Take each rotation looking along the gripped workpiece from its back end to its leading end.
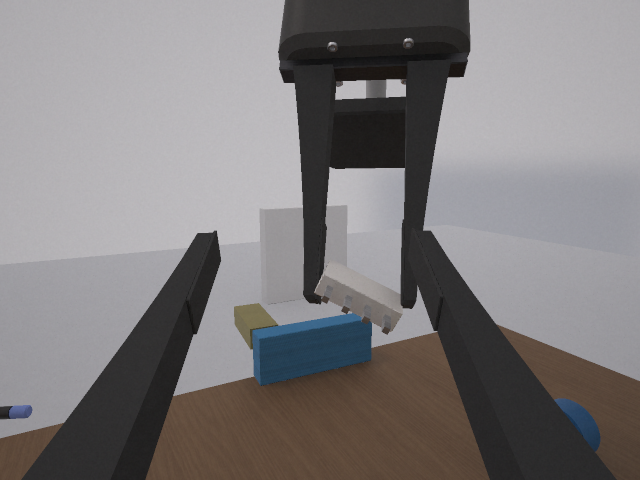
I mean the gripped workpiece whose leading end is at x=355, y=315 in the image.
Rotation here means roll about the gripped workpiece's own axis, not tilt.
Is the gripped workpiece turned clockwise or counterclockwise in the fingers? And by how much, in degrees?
26.4° counterclockwise
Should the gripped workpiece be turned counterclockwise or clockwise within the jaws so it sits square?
Clockwise
